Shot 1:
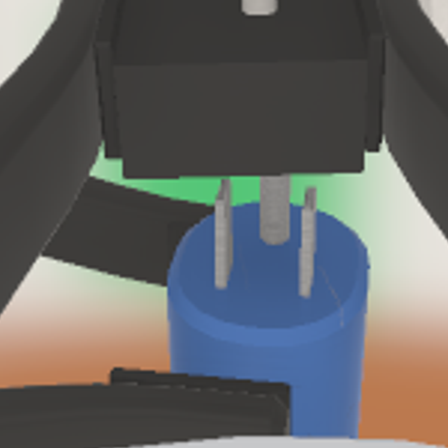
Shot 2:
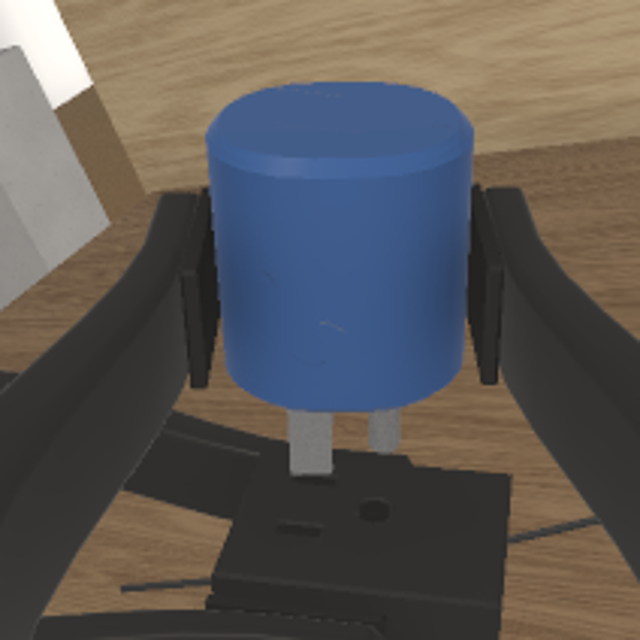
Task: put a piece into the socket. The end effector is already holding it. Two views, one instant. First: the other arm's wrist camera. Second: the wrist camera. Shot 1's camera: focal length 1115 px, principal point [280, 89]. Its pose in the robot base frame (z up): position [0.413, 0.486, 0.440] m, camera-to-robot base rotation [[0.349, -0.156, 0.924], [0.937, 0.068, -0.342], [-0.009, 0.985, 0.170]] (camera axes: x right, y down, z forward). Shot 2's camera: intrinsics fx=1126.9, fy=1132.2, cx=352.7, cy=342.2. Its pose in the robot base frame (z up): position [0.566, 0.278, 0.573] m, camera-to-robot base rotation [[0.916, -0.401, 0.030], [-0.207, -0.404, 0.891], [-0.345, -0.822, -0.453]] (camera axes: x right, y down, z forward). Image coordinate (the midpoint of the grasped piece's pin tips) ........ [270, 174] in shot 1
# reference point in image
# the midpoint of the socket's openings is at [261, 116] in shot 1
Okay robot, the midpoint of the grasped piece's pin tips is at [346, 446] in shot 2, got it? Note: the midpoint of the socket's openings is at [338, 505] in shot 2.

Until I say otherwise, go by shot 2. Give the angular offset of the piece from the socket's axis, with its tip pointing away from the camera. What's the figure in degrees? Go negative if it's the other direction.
+1
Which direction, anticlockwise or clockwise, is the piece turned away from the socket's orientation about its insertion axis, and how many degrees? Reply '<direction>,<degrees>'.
anticlockwise,10
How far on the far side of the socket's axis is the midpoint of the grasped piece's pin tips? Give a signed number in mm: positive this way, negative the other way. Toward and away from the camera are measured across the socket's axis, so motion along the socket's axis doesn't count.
+1.1
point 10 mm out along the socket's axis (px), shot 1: [262, 174]
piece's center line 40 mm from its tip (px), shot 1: [268, 373]
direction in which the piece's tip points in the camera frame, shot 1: [0.01, -0.87, -0.49]
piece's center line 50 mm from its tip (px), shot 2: [339, 142]
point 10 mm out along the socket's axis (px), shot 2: [337, 454]
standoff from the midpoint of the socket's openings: 10.7 mm
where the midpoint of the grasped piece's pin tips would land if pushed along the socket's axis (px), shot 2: [347, 501]
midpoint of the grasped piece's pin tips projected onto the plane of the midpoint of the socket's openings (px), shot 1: [270, 112]
